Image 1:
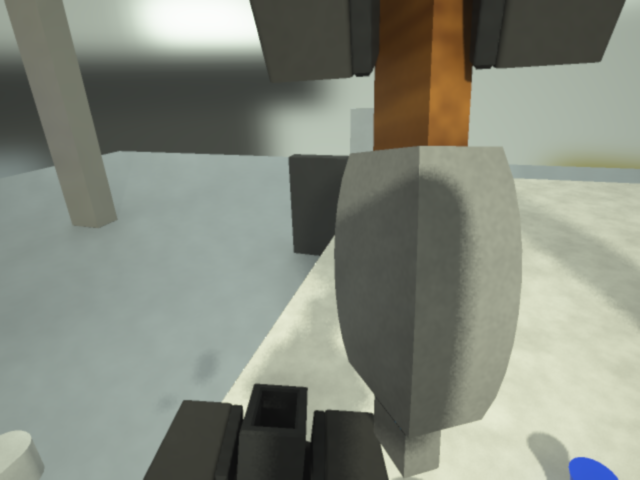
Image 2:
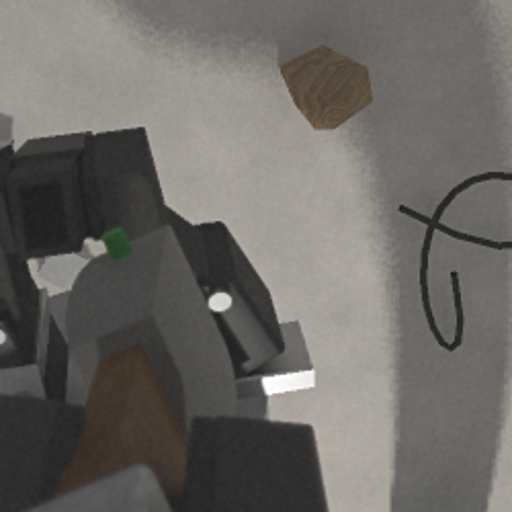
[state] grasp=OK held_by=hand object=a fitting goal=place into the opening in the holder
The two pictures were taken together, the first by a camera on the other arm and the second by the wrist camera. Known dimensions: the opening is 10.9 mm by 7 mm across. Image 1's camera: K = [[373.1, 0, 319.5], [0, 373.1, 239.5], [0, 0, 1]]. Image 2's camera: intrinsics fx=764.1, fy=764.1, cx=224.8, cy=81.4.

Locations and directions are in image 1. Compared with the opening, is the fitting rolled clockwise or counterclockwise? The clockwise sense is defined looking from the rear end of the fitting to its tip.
counterclockwise
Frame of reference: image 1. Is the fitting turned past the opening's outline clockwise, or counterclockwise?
counterclockwise
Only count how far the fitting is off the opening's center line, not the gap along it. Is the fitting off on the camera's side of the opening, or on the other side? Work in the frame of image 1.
the camera's side
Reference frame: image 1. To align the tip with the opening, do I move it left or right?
left
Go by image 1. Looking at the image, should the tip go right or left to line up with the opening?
left
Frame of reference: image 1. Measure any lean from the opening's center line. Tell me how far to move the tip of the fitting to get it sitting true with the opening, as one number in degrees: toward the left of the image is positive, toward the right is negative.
5°
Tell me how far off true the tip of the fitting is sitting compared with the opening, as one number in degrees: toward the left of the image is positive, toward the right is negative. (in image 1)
-5°
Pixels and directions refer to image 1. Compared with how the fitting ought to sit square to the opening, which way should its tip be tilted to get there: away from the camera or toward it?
Toward it
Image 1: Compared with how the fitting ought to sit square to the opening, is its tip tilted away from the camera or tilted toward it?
Away from the camera
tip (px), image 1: [404, 451]
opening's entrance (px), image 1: [277, 406]
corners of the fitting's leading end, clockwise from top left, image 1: [375, 435], [404, 428], [437, 468], [403, 478]
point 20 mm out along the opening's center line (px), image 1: [284, 302]
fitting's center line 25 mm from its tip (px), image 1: [409, 295]
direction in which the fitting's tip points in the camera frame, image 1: [0.01, 0.98, 0.19]
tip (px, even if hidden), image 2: [169, 267]
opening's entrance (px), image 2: [43, 216]
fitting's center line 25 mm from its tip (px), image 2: [157, 329]
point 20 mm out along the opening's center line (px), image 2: [25, 250]
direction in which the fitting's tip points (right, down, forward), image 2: [-0.01, -0.11, 0.99]
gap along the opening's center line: 1.9 mm
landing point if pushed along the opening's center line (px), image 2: [168, 264]
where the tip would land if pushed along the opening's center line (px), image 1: [402, 461]
